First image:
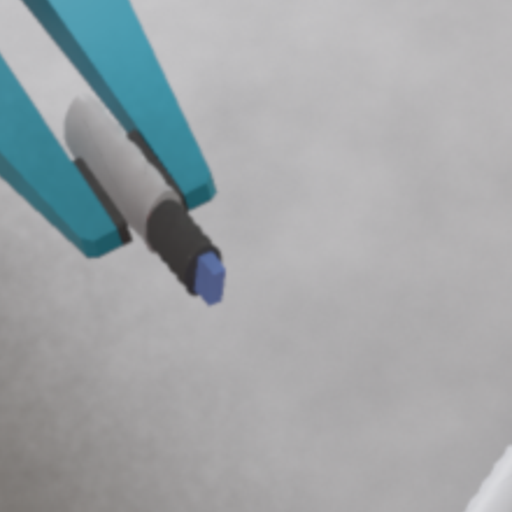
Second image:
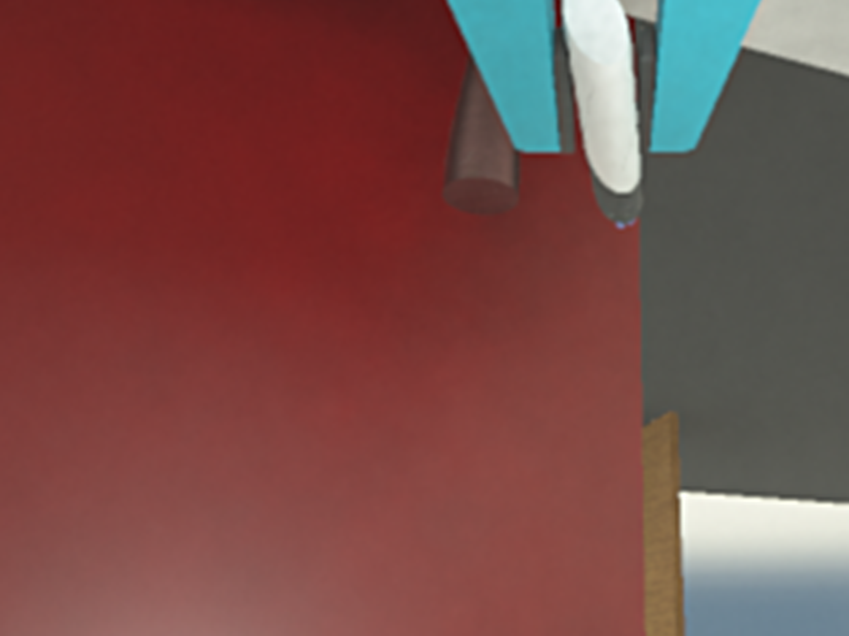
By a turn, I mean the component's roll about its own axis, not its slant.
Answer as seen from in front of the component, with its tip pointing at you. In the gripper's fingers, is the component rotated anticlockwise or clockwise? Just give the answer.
clockwise

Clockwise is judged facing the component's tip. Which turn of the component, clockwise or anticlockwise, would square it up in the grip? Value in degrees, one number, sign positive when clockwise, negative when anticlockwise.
-17
